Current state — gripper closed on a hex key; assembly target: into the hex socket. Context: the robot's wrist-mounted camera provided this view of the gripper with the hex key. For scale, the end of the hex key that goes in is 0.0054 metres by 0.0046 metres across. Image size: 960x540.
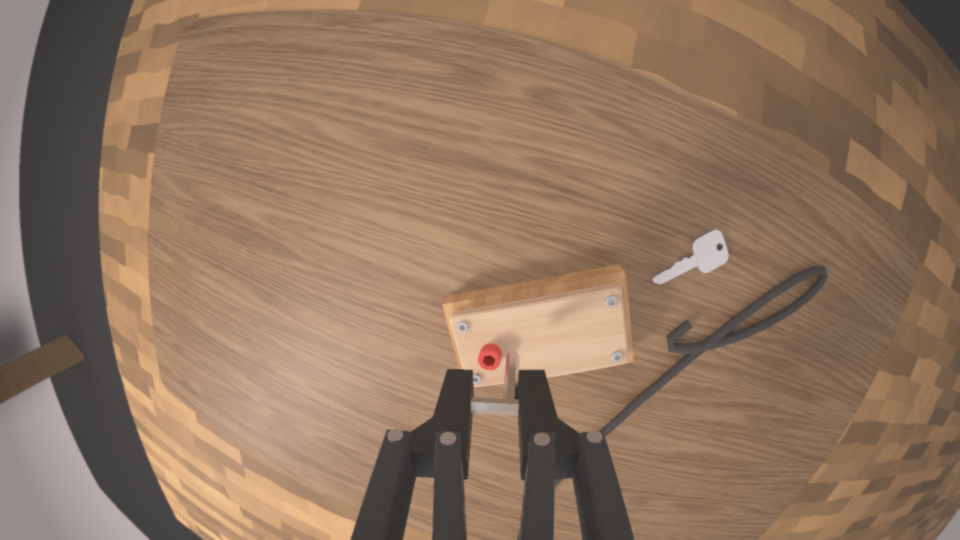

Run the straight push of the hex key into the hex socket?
No. Tilt the hex key's rear end 3 degrees left, pivoting on its tip. Twist it 13 degrees counterclockwise, as seen from its rear end. Move the hex key 9.6 mm left and 8.1 mm farther from the camera. Then slide it straight in.
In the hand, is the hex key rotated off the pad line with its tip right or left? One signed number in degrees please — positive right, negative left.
4
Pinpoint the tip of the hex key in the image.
(513, 356)
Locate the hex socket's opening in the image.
(488, 360)
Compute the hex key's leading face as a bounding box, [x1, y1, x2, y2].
[506, 351, 519, 361]
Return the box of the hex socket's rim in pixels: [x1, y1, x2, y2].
[482, 355, 495, 366]
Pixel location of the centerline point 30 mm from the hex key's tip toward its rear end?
(510, 396)
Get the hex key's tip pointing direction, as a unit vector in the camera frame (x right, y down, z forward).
[0.11, -0.25, 0.96]
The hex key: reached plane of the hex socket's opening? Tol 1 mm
no
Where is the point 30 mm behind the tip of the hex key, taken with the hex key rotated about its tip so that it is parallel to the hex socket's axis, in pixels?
(506, 395)
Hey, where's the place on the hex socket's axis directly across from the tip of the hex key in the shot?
(486, 367)
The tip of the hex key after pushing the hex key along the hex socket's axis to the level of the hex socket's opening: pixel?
(514, 349)
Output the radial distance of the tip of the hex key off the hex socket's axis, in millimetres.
12.5 mm
